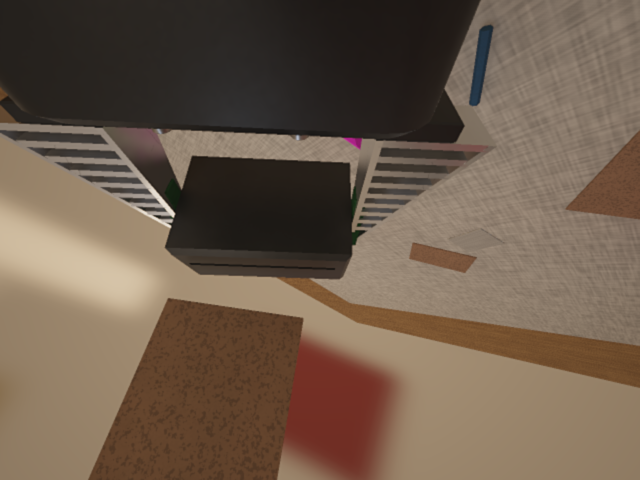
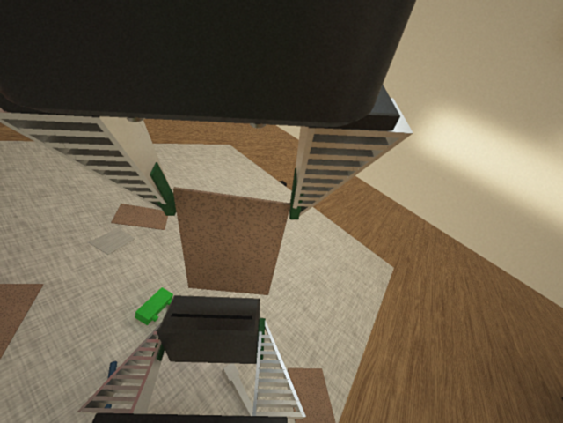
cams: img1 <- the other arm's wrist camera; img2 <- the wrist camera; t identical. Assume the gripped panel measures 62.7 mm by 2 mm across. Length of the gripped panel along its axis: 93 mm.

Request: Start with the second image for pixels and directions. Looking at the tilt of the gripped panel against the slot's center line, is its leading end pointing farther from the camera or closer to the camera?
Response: Farther
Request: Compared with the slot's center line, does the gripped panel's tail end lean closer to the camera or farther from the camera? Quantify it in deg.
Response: Closer, 7.3°
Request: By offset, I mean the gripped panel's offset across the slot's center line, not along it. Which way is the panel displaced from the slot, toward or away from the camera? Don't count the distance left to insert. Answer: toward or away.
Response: away
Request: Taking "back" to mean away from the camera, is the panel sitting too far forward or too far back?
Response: too far back
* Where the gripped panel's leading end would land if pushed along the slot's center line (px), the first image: (241, 273)
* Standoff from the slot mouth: 16 mm
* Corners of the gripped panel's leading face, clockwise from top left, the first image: (169, 297), (302, 317), (302, 318), (171, 299)
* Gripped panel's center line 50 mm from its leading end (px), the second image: (231, 249)
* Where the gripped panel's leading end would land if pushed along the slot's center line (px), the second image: (230, 303)
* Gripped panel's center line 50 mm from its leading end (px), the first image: (194, 446)
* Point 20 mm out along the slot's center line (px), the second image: (209, 300)
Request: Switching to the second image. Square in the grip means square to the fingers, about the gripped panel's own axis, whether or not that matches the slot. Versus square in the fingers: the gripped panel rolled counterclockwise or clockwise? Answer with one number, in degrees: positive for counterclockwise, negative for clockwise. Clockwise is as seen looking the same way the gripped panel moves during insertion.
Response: -0.7
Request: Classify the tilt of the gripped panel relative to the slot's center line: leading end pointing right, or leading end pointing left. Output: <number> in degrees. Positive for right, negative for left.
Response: -4.3
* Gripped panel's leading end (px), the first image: (235, 308)
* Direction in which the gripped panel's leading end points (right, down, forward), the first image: [0.14, -0.86, 0.49]
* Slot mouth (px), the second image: (212, 316)
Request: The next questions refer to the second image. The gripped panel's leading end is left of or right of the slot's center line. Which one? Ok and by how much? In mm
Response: Right, 16 mm
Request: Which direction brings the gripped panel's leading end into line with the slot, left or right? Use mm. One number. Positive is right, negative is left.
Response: -16
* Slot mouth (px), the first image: (262, 266)
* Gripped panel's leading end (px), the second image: (229, 290)
